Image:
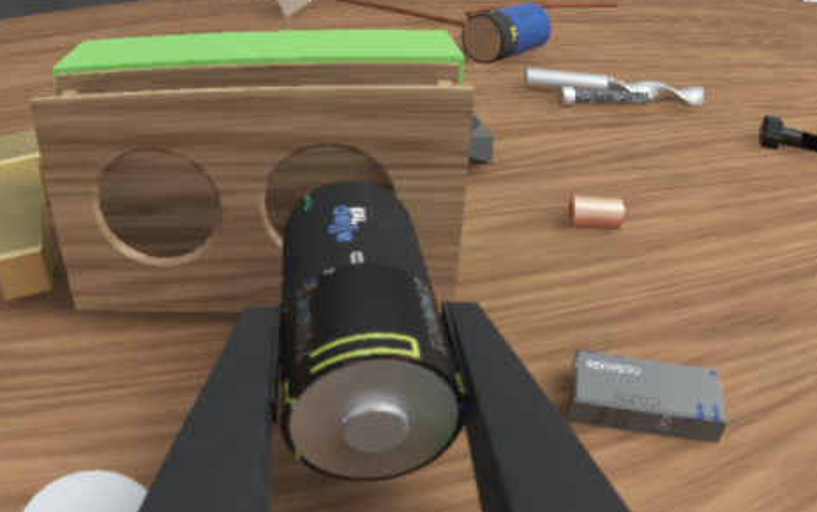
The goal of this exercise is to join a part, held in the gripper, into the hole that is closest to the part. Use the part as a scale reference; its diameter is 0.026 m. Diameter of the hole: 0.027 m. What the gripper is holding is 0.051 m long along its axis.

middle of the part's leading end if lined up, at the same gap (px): (329, 232)
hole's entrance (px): (328, 206)
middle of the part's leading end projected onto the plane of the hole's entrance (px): (346, 212)
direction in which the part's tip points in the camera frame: [-0.07, -0.49, 0.87]
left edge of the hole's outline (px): (264, 209)
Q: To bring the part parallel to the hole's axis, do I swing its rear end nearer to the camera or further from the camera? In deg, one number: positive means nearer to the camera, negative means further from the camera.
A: -0.7
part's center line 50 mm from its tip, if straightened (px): (362, 428)
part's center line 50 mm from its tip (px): (374, 424)
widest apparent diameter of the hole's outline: 128 px
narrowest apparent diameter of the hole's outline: 112 px
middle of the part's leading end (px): (348, 239)
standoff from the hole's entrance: 11 mm
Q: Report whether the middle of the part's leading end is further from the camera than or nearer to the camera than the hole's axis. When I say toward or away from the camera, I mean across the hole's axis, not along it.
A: further
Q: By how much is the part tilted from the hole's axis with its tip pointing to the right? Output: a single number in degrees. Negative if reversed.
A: -1.9
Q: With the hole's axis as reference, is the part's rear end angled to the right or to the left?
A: right
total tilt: 2.1°
